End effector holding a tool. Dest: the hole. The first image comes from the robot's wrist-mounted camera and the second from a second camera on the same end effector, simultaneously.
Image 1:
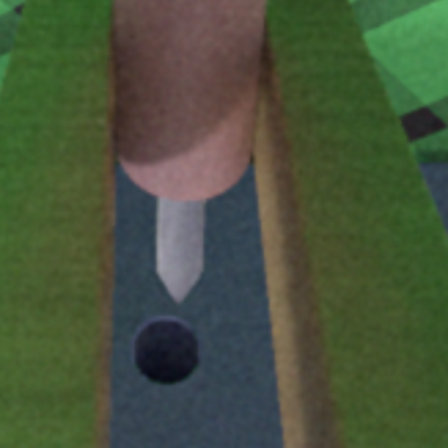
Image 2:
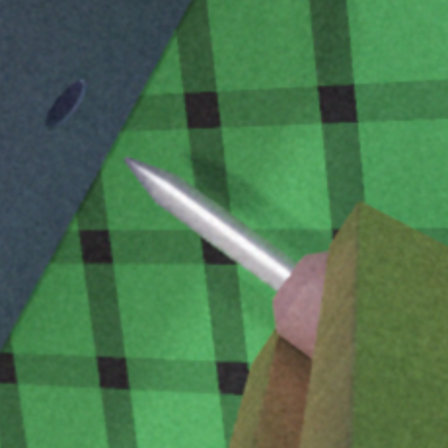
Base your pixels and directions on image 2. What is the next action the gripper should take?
Shift the tool 0.8 mm toward the top of the picture. Then guide it straight in.
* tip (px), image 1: x=178, y=300
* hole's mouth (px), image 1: x=166, y=349
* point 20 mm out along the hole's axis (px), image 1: x=168, y=219
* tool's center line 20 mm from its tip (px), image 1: x=183, y=158
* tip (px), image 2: x=125, y=158
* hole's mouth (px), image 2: x=66, y=105
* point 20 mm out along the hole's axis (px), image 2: x=225, y=221
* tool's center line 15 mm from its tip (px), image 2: x=246, y=247
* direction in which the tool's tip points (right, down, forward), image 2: [-0.81, -0.56, 0.16]
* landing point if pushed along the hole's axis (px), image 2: x=62, y=112
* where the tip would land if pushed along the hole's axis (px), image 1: x=177, y=349

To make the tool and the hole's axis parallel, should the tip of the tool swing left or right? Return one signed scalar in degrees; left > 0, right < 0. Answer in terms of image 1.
0
